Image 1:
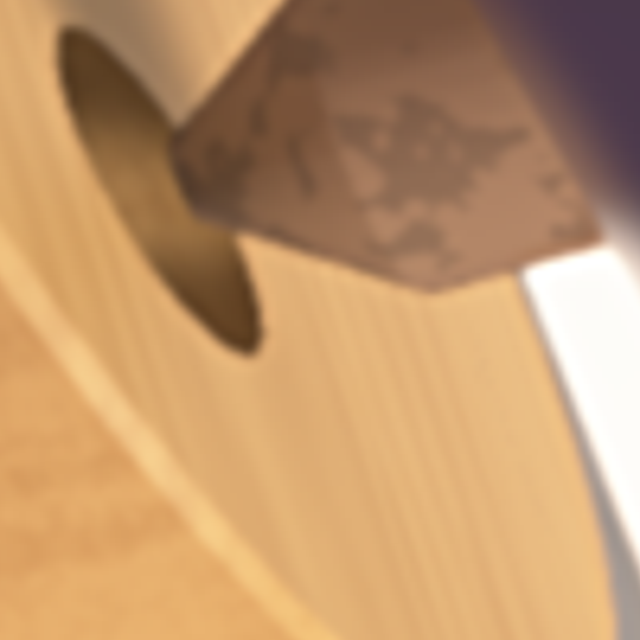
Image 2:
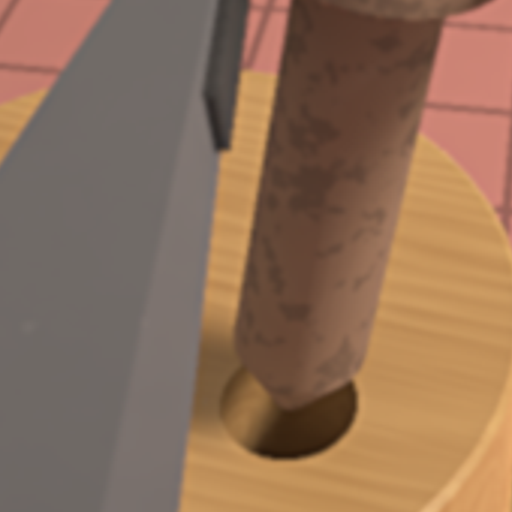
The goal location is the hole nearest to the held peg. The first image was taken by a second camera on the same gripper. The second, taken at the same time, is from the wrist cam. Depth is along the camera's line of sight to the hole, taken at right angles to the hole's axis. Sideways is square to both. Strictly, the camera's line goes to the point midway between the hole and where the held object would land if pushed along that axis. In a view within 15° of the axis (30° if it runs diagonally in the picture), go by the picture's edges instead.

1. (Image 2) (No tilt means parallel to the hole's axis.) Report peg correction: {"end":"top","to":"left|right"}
{"end":"top","to":"left"}
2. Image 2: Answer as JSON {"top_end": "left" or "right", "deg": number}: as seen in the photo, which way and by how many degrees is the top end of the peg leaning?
{"top_end": "right", "deg": 10}
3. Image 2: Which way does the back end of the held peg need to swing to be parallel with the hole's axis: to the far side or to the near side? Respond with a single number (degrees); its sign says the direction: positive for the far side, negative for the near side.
-1
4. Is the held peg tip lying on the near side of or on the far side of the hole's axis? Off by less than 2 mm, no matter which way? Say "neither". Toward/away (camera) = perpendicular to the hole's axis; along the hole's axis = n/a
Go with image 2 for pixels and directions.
neither
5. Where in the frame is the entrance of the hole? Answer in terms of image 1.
(163, 193)
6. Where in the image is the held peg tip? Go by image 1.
(187, 180)
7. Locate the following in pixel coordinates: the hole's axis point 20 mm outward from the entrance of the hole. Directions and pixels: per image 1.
(561, 7)
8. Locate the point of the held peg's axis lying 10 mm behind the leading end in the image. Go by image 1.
(401, 124)
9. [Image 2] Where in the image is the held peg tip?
(288, 396)
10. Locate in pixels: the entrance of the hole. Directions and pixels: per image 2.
(289, 402)
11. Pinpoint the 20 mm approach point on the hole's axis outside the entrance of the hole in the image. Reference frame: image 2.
(284, 275)
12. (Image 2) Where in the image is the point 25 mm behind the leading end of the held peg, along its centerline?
(322, 230)
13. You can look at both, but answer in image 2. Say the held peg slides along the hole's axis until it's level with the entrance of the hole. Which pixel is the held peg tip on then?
(289, 403)
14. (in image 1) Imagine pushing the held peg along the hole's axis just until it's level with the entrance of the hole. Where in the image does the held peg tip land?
(161, 192)
